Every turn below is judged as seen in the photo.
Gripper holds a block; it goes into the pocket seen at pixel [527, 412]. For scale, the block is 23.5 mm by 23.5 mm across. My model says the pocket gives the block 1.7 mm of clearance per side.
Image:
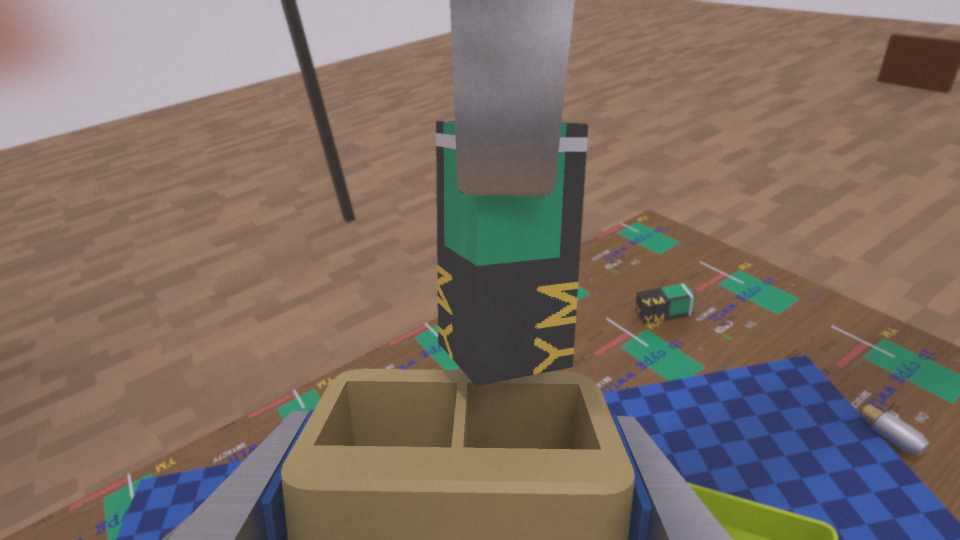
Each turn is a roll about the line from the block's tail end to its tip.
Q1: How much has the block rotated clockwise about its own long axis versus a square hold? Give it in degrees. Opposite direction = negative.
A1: -23.6
